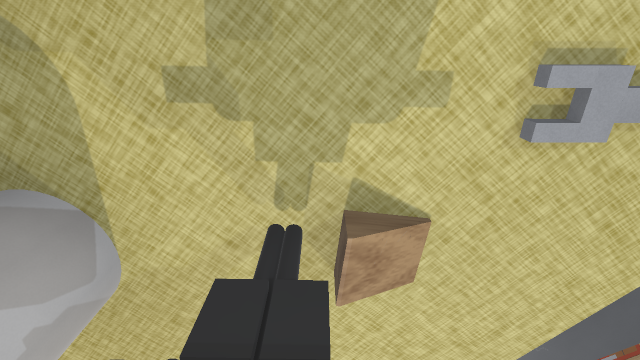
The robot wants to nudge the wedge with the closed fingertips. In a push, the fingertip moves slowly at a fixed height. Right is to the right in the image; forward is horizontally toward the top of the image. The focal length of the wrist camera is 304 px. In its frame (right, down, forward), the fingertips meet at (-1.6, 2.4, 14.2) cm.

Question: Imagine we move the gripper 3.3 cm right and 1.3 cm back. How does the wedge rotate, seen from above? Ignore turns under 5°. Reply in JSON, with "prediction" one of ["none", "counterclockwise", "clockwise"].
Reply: {"prediction": "none"}

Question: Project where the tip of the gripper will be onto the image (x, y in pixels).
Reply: (355, 255)

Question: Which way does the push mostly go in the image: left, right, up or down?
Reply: right

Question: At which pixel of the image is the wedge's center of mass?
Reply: (371, 255)

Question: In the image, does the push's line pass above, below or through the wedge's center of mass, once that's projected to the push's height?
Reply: Through it
